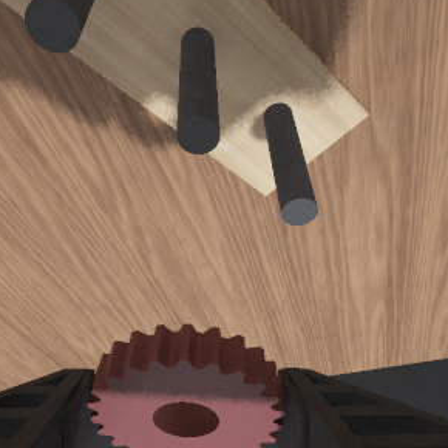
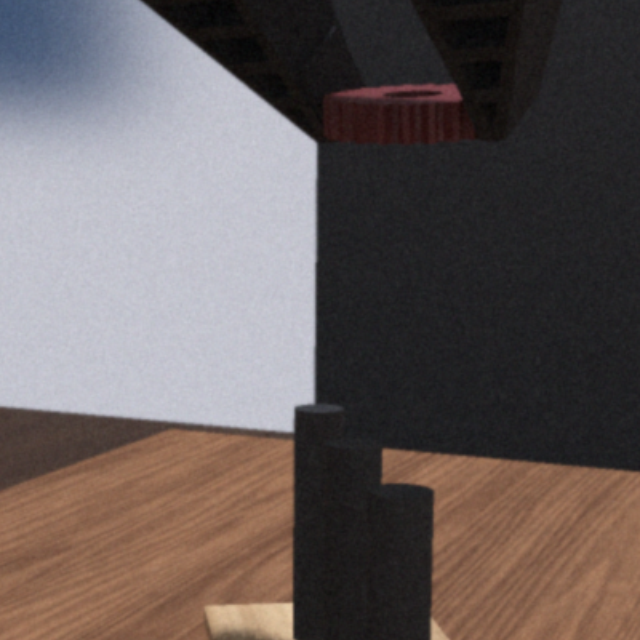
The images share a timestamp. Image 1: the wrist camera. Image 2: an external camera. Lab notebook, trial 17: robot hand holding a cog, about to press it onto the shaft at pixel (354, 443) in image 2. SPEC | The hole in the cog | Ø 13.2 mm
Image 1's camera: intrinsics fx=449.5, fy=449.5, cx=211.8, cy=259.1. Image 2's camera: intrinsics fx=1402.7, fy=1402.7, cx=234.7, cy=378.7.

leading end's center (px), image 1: [189, 384]
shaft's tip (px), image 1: [198, 136]
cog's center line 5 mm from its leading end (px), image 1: [187, 405]
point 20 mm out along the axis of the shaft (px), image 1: [198, 181]
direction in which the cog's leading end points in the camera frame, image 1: [0.04, -0.65, 0.76]
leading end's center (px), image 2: [412, 132]
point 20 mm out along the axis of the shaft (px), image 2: [355, 353]
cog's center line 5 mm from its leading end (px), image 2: [412, 108]
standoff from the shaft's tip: 67.4 mm
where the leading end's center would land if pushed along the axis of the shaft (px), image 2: [406, 434]
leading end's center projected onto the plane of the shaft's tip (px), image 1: [190, 181]
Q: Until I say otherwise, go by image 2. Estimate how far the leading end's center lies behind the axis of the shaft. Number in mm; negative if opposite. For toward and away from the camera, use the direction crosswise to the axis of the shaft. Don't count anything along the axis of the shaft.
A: 11.7
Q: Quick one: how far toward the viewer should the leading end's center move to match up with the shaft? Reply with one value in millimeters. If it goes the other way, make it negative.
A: 11.7
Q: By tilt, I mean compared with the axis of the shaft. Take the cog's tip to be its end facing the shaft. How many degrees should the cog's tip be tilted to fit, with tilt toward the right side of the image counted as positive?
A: -2°
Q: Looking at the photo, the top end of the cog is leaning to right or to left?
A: left
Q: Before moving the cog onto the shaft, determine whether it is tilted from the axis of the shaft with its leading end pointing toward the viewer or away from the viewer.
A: away
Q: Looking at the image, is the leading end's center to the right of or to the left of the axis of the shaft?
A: right
